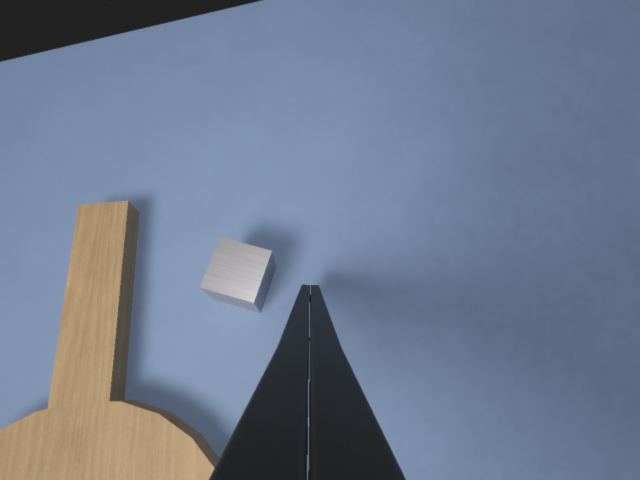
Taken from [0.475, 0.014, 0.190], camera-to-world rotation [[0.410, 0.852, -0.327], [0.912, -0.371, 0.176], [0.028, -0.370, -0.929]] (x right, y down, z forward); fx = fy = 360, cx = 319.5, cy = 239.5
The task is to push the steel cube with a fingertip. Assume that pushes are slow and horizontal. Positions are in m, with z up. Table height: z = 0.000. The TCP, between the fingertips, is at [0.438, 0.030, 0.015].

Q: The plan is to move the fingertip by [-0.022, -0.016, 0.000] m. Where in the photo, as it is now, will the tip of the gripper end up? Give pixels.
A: [264, 269]

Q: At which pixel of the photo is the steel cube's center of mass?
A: [241, 276]

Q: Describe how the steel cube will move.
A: It slides, and turns counterclockwise by about 10° (seen from above).
